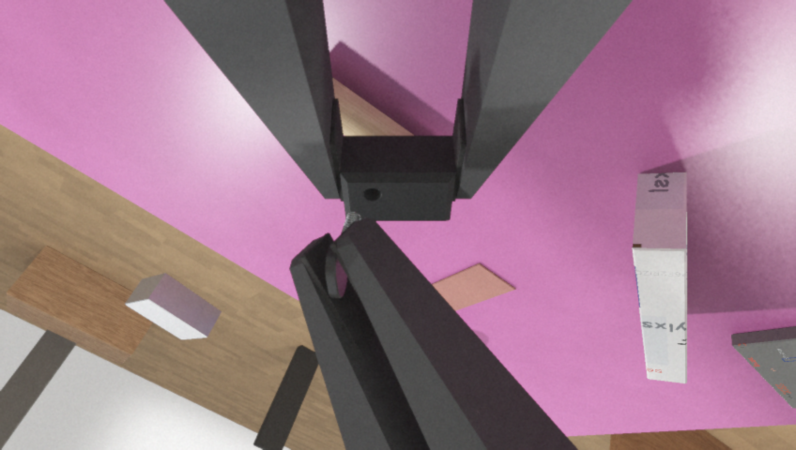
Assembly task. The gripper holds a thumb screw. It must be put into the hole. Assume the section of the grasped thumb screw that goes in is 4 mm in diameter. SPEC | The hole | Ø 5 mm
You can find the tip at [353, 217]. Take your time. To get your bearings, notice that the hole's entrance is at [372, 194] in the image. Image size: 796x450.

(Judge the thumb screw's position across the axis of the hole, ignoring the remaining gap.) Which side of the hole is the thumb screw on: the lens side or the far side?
the far side

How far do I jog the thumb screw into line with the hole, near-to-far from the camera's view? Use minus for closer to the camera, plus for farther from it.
-2.2 mm

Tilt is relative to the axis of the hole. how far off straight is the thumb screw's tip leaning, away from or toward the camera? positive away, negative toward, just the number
+12.5°

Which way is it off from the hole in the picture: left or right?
Left

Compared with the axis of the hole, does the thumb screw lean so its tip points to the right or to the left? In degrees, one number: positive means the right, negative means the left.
8.8

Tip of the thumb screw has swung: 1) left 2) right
2
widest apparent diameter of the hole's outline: 18 px
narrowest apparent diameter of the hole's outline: 12 px
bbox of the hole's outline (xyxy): [362, 188, 381, 200]
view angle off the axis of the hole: 49.7°
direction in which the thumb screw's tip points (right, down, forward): [0.13, -0.63, 0.76]

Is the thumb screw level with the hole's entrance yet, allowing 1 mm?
no
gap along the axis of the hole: 6.4 mm
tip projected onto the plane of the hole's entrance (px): [355, 198]
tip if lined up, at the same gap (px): [371, 213]
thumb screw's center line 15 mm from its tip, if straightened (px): [350, 264]
